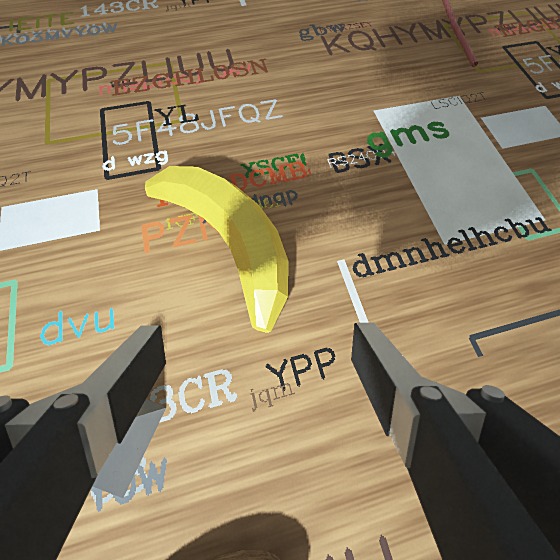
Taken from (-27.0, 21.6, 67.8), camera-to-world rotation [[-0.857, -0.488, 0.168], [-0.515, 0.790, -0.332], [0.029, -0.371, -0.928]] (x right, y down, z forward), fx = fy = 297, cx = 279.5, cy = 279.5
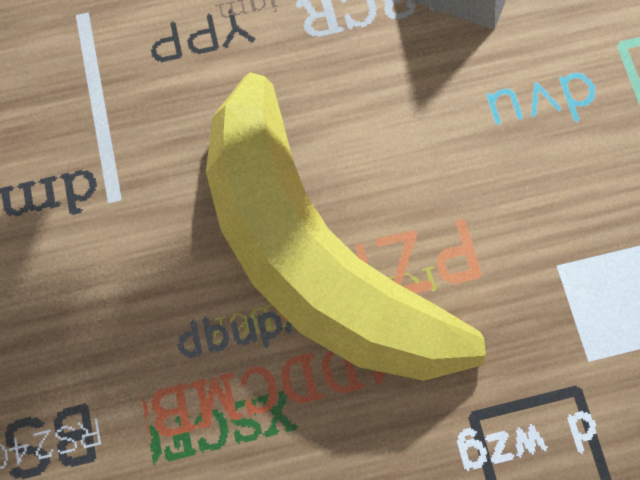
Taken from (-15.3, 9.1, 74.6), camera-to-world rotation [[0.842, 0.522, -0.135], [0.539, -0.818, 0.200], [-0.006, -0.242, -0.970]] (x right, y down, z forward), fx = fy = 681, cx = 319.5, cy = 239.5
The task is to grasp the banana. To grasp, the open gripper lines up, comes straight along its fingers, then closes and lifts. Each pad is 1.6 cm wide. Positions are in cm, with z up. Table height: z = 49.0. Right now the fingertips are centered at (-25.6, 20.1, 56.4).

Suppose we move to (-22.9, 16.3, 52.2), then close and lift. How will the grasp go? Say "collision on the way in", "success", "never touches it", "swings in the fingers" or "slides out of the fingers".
never touches it

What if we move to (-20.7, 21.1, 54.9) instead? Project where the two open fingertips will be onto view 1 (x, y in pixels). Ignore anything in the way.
(70, 310) and (235, 308)

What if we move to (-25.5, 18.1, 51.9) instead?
(213, 324) and (345, 322)

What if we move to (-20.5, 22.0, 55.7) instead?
(40, 320) and (219, 317)

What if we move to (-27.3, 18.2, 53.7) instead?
(236, 337) and (387, 335)

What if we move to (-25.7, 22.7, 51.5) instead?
(163, 406) and (306, 403)

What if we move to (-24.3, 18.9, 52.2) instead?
(185, 324) and (321, 322)

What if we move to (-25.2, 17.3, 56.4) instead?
(198, 280) and (371, 278)
